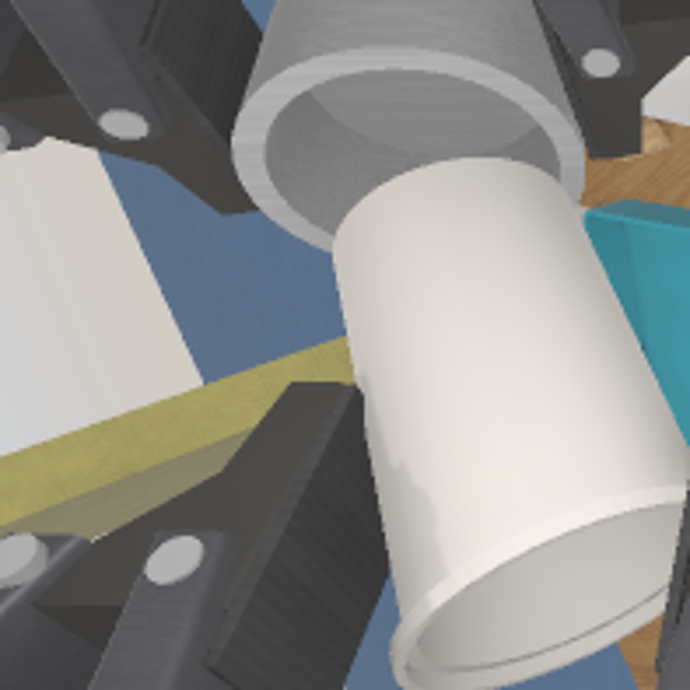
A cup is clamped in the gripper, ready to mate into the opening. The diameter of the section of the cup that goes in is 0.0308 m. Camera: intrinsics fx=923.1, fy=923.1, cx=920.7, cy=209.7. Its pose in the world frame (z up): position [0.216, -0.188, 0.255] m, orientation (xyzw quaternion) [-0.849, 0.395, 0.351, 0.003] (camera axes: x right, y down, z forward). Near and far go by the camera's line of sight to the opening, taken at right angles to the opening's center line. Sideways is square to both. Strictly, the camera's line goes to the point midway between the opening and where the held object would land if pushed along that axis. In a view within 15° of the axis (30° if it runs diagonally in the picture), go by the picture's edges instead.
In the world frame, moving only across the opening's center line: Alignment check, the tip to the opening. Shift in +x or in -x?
+x

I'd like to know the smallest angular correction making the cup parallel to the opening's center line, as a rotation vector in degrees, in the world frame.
[-15, -2, -3]

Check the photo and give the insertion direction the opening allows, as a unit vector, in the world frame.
[0.00, 0.85, -0.53]

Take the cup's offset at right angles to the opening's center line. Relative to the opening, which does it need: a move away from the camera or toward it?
toward

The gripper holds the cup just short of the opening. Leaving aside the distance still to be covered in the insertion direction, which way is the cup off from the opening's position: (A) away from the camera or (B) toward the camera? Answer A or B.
A

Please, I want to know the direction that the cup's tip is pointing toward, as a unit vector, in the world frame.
[-0.05, 0.96, -0.28]
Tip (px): (461, 238)
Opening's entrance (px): (421, 171)
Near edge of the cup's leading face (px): (470, 157)
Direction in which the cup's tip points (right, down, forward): [-0.50, -0.70, 0.51]
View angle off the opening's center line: 45°
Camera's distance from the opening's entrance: 14.5 cm
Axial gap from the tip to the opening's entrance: 6.5 mm
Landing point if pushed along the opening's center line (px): (463, 205)
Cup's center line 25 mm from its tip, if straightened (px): (447, 390)
